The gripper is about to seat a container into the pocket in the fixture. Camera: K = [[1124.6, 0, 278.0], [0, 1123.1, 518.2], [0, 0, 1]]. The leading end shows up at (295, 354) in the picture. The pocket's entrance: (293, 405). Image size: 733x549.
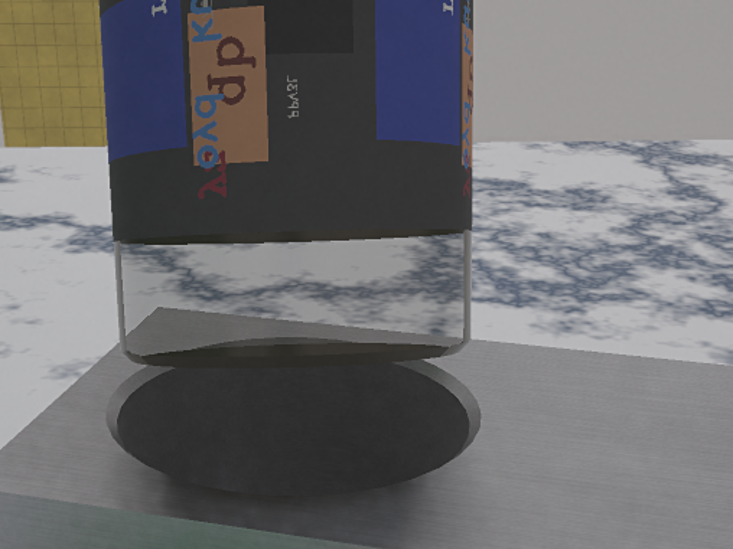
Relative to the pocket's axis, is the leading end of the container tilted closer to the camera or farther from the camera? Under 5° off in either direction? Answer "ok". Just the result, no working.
closer
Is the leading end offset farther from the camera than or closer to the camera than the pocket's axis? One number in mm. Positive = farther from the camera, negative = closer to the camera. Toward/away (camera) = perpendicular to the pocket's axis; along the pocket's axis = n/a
-3.4
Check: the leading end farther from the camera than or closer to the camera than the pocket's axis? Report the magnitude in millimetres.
closer, 3.4 mm
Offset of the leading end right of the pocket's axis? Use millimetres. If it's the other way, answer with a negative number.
0.3
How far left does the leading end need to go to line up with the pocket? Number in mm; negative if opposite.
0.3
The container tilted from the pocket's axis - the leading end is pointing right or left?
right
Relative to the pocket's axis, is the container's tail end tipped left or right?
left
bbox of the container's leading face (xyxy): [131, 343, 459, 368]
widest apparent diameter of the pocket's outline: 354 px
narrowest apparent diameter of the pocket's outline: 149 px
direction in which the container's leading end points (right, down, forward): [0.03, 0.98, 0.21]
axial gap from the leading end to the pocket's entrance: 12.1 mm
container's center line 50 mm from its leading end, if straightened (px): (298, 69)
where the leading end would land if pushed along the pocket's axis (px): (294, 412)
